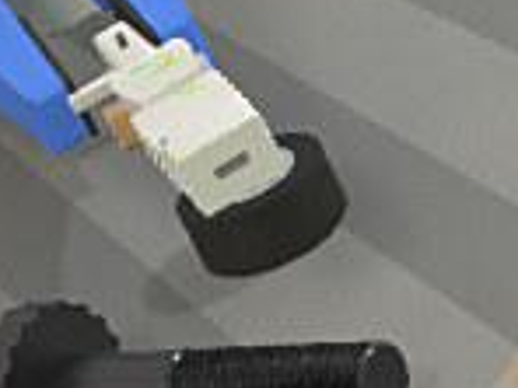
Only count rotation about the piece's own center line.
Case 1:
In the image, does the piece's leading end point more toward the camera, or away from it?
toward
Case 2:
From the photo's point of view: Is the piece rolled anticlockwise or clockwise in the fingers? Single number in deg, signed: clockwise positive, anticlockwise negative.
-2
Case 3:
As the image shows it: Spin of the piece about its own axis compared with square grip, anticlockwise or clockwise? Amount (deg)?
anticlockwise, 2°
